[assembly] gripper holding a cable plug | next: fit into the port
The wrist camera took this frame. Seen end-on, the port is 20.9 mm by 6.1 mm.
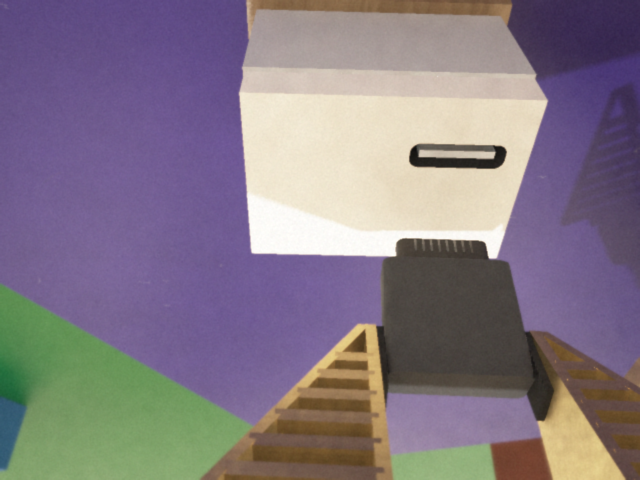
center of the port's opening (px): (457, 156)
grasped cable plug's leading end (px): (440, 246)
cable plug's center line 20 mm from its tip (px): (449, 319)
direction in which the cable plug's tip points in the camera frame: [0.05, -0.75, 0.66]
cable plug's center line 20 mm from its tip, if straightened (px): (455, 313)

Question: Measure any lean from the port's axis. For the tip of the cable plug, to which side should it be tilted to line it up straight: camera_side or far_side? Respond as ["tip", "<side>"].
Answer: ["tip", "far_side"]

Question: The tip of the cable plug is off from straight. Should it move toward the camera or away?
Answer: away

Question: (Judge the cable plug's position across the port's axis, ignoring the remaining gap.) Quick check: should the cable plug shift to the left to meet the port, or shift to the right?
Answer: It should shift to the right.

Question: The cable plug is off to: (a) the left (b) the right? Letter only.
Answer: a

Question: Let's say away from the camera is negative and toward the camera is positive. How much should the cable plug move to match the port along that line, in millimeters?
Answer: +17.4 mm

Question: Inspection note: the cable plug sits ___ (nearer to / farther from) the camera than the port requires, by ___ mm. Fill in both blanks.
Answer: Farther from, 17.4 mm

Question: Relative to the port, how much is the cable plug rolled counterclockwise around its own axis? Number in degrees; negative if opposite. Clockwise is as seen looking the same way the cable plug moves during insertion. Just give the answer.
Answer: +1
